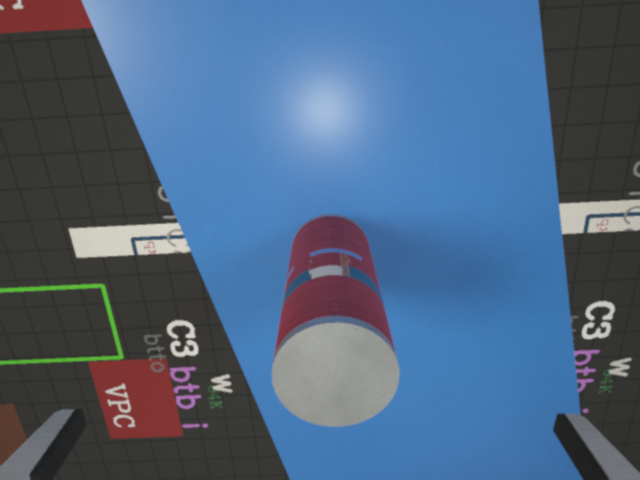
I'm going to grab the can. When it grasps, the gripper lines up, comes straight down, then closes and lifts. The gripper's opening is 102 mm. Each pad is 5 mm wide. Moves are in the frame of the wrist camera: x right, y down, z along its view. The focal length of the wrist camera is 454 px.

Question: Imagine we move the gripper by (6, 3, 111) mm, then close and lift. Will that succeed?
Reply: Yes

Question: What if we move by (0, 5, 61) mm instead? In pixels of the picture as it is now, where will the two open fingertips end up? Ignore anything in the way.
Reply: (175, 361) and (464, 364)

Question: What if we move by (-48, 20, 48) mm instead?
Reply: (13, 419) and (328, 422)

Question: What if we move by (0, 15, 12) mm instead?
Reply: (110, 457) and (527, 461)

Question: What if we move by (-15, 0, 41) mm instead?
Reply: (106, 364) and (437, 367)
